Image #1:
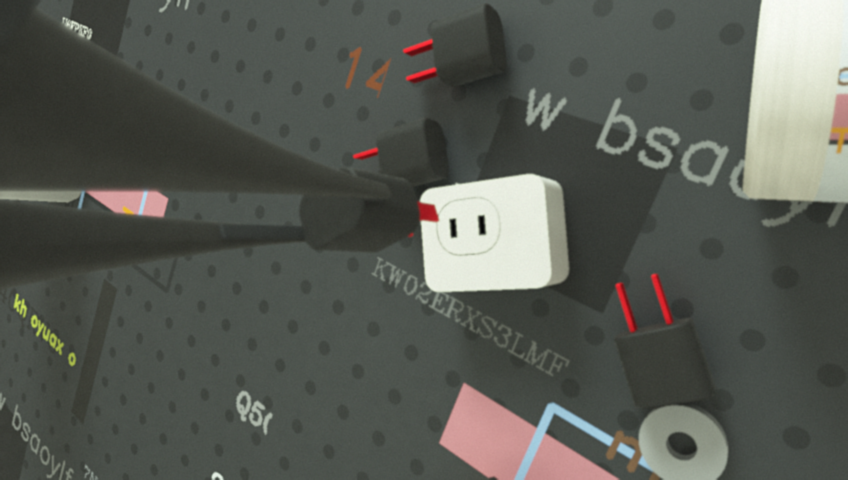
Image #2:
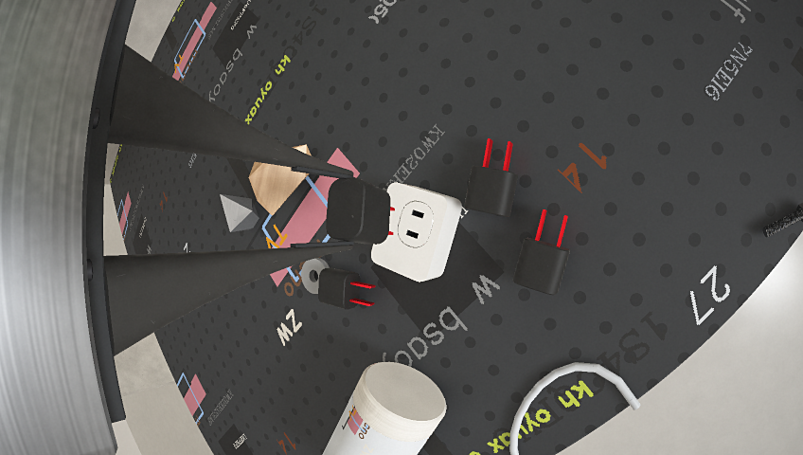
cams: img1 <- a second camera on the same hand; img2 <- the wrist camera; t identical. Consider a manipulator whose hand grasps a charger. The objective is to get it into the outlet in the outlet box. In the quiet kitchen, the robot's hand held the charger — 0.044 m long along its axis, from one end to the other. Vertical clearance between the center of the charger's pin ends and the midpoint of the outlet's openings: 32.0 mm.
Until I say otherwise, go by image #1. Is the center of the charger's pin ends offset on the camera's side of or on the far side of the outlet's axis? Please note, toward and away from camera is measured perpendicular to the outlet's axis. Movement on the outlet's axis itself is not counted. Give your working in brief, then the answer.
Image #1: tip at (423, 220), outlet at (467, 226)
Image #2: tip at (389, 221), outlet at (414, 224)
Let g be the gap along the axis, d the offset away from image #1's camera, and s the offset downward in image #1
s ≈ -1.3 mm
In image #1 it looks 15.6 mm out along the axis: 0.44 g + 0.9 d + 0.01 s = 15.6
In image #2 it looks 13.6 mm out along the axis: 0.48 g - 0.36 d + 0.8 s = 13.6
Solving: g = 31.8 mm, d = 1.8 mm
=> far side
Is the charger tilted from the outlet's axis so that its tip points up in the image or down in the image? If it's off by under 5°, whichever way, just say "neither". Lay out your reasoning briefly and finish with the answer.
Tip at (423, 220)
30 mm back along its center line: (362, 213)
If it were straight, that would be at (373, 218)
The difference has a component of 4.4 px up in the image
At about 3.26 px/mm, that's 4.4 / 3.26 = 1.3 mm
Its back end leans asin(1.3 / 30) = 2° that way, so its tip points down in the image
=> neither
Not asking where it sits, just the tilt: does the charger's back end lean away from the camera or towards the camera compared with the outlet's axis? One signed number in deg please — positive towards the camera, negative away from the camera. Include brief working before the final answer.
Tip at (423, 220)
30 mm back along its center line: (362, 213)
If it were straight, that would be at (373, 218)
The difference has a component of 12.1 px away from the camera
At about 2.64 px/mm, that's 12.1 / 2.64 = 4.6 mm
Its back end leans asin(4.6 / 30) = 9° that way, so its tip points towards the camera
=> -9
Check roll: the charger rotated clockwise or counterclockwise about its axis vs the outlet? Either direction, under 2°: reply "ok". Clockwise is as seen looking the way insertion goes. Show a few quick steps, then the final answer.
Across its tip, its midline runs from (420, 212) to (425, 229)
Matched to the outlet, that would run from (422, 212) to (423, 229)
So it's rolled about 17° counterclockwise
=> counterclockwise
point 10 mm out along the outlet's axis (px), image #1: (456, 226)
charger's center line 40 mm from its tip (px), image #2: (348, 209)
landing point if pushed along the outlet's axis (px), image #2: (417, 222)
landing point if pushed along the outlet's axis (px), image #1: (463, 223)
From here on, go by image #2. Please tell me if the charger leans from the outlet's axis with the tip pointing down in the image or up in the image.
down
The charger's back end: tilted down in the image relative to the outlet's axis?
no
